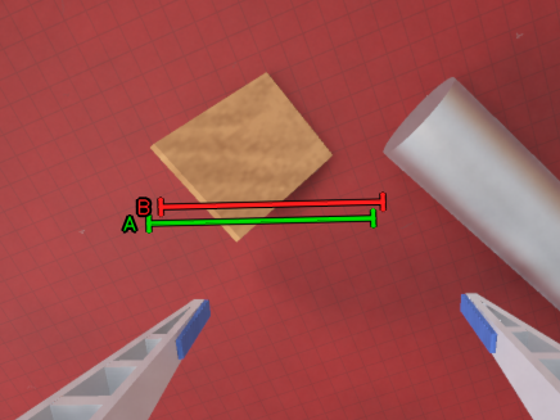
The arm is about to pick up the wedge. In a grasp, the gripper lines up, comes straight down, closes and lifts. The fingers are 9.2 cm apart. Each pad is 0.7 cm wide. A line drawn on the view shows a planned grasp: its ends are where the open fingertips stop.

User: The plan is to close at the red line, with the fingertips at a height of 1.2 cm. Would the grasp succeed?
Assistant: No.
